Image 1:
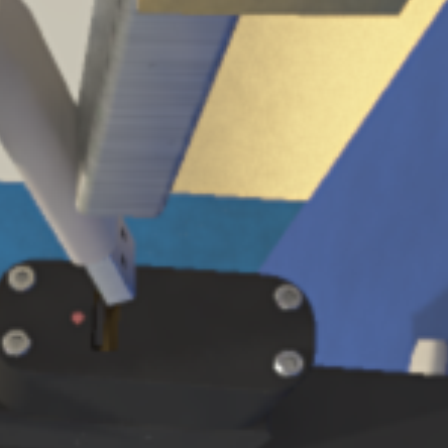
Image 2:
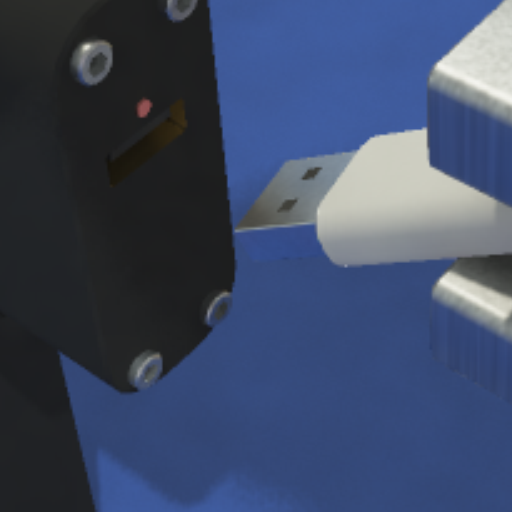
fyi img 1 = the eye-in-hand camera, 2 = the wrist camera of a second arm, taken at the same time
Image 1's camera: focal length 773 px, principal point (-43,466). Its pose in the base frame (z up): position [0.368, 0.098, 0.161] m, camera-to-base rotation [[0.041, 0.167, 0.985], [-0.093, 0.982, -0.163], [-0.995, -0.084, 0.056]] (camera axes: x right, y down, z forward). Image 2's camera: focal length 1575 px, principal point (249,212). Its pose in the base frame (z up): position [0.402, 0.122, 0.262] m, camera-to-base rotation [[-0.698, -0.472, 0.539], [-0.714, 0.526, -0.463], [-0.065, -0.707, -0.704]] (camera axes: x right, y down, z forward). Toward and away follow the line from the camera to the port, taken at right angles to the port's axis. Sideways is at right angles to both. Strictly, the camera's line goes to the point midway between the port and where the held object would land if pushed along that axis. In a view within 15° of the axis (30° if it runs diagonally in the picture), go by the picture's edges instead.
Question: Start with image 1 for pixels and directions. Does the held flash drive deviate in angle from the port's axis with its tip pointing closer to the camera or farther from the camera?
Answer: Closer

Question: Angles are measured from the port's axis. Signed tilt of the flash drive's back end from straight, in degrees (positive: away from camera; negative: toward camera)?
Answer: +3.6°

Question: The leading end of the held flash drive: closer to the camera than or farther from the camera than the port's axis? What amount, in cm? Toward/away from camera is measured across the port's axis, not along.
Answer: 0.0 cm

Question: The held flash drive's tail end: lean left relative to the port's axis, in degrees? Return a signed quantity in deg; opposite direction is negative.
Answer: 31.3

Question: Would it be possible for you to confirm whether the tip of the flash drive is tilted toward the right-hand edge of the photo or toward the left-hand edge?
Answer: It is tilted toward the right-hand edge.

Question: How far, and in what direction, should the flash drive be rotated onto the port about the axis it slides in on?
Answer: 2.7 degrees clockwise
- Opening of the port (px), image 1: (105,320)
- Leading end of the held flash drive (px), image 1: (121,273)
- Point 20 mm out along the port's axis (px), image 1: (124,267)
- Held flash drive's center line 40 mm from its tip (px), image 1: (15,78)
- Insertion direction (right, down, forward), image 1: [0.03, 0.25, 0.97]
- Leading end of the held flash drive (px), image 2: (269,210)
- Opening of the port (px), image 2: (147,142)
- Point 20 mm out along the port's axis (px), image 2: (283,219)
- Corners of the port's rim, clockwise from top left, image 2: (105,156), (182,96), (186,129), (111,189)
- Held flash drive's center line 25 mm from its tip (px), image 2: (462,188)
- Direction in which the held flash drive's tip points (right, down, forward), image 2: [-0.73, 0.08, 0.68]
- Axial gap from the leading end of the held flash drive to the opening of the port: 1.8 cm
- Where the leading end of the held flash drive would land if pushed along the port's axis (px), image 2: (147,142)
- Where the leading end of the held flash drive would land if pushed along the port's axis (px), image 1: (105,320)
